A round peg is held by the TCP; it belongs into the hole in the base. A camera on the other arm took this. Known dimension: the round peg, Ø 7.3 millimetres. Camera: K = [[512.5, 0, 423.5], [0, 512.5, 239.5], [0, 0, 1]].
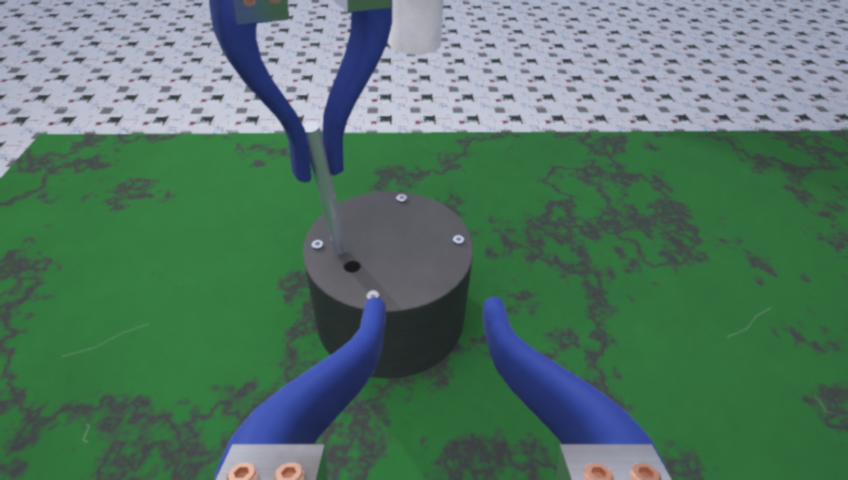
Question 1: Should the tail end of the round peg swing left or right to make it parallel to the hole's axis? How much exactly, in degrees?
right, 5°
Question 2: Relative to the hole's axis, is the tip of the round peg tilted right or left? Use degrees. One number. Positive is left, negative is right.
-5
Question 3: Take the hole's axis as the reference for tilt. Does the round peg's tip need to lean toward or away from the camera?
It needs to lean toward the camera.
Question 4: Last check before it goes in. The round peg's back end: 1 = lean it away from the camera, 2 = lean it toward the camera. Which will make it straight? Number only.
1
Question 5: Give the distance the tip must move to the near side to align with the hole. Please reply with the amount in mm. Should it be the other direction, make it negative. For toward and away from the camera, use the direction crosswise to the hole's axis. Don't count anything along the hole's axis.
+10.5
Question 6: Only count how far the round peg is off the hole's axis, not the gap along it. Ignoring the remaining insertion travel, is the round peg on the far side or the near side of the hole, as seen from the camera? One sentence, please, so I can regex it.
It is on the far side.
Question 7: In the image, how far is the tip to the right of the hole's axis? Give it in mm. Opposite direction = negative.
-4.9
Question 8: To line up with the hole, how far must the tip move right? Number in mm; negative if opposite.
+4.9
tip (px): (340, 248)
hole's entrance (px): (352, 265)
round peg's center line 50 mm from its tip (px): (322, 174)
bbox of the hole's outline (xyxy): [344, 259, 360, 271]
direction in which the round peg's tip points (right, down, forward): [0.05, 0.68, 0.73]
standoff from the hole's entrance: 2.5 mm
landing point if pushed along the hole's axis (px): (341, 252)
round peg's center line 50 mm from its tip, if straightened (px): (331, 170)
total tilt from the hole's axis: 5°
